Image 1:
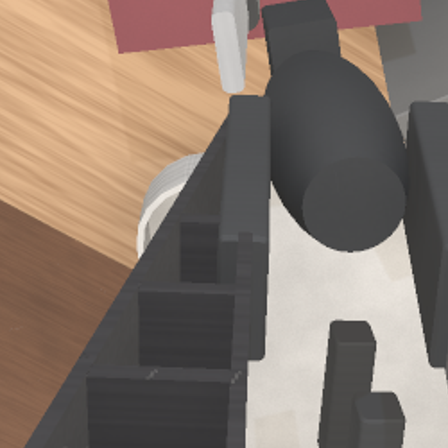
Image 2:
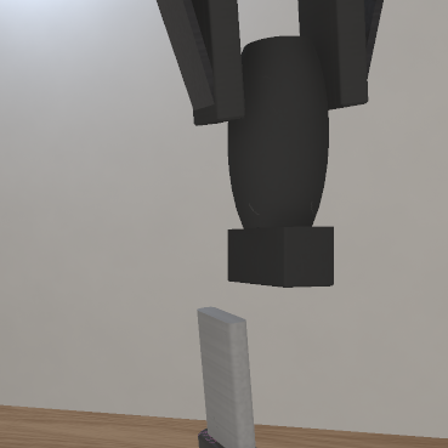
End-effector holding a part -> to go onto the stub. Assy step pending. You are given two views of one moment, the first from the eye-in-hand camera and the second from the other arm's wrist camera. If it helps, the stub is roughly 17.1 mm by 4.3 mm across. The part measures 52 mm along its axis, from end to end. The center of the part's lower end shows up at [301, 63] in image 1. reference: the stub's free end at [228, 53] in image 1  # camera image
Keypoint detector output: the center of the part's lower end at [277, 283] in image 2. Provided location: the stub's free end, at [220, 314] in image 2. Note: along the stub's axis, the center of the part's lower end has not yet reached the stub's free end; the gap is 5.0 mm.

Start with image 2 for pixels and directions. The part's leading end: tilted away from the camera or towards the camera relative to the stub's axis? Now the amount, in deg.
Towards, 7.9°

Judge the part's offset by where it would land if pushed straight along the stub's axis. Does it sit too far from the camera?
Yes.

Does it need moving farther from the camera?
No.

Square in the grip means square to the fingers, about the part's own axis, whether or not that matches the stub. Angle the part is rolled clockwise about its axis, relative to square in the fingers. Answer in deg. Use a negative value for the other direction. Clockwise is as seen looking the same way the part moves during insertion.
-10.3

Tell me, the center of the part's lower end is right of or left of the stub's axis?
Right

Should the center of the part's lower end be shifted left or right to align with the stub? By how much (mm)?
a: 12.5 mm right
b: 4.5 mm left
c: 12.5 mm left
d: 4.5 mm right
c

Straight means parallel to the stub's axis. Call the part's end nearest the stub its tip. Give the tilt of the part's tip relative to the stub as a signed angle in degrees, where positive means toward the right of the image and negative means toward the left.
-4.0°

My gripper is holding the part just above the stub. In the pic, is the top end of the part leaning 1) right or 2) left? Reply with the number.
1
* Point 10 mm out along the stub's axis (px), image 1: [225, 78]
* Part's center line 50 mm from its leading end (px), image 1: [351, 198]
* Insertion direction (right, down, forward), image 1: [0.02, -0.38, 0.93]
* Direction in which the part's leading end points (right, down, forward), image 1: [-0.09, -0.28, 0.96]
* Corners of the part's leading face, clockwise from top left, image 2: [226, 281], [270, 279], [335, 286], [284, 287]
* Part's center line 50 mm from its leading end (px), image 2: [277, 54]
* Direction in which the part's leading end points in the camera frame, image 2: [0.01, 1.00, 0.04]
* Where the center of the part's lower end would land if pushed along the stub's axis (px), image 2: [278, 305]
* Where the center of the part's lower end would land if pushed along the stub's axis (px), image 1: [300, 50]

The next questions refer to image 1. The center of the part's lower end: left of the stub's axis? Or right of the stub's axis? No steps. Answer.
Right

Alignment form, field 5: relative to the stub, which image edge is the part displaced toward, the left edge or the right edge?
Right edge
